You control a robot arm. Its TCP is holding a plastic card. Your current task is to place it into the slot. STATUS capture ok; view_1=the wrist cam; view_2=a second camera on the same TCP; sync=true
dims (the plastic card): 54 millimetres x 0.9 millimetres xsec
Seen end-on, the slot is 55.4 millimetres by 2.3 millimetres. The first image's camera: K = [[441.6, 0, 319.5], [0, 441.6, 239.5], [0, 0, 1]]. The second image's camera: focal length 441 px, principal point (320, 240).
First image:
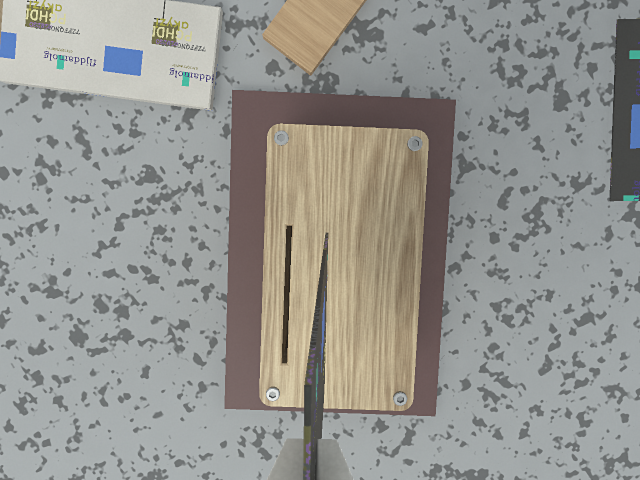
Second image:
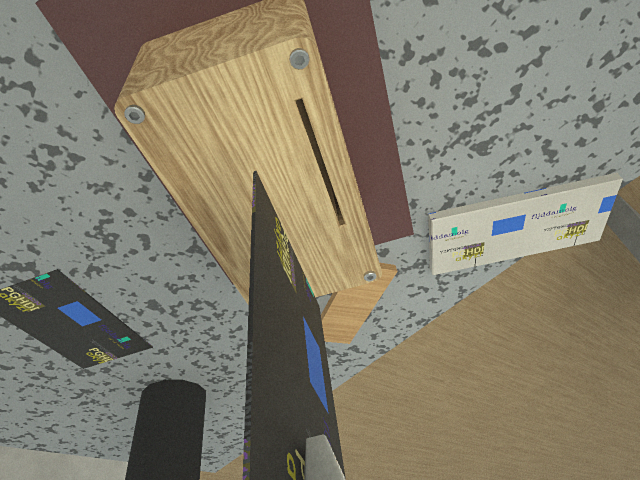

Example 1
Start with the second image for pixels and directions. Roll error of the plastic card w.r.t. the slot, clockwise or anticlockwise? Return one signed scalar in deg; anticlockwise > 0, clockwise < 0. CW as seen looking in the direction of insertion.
1

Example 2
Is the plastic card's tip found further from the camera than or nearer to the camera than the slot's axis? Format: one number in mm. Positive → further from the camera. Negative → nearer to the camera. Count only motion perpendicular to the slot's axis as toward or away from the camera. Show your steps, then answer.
The second image: tip at (290, 246), slot at (323, 171)
The first image: tip at (325, 313), slot at (286, 295)
Let g be the gap along the axis, d the offset away from the second image's camera, and s the offset to the right in the second image
s ≈ -14.0 mm
In the second image it looks 20.0 mm out along the axis: 0.59 g + 0.8 d + 0.06 s = 20.0
In the first image it looks 1.6 mm out along the axis: 0.22 g - 0.97 d + 0.08 s = 1.6
Solving: g = 29.9 mm, d = 4.0 mm
Answer: 4.0

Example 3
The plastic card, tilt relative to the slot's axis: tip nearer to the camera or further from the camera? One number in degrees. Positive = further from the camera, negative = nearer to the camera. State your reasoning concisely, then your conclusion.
Tip at (290, 246)
50 mm back along its center line: (302, 384)
If it were straight, that would be at (303, 405)
The difference has a component of 17.4 px nearer to the camera
At about 2.14 px/mm, that's 17.4 / 2.14 = 8.1 mm
Its tail end leans asin(8.1 / 50) = 9° that way, so its tip points further from the camera
Answer: 9
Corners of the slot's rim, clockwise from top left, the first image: (286, 225), (292, 225), (287, 363), (281, 363)
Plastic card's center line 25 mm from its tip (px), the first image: (322, 349)
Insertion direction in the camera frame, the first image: [-0.01, -0.08, 1.00]
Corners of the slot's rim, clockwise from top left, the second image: (295, 102), (302, 99), (345, 224), (339, 226)
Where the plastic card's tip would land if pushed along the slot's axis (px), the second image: (284, 185)
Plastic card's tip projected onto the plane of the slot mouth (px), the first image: (323, 294)

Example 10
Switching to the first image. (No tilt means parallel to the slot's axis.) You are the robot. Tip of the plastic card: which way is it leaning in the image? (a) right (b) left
a

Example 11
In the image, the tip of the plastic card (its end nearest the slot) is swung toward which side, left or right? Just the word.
right

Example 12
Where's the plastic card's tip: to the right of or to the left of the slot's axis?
Right
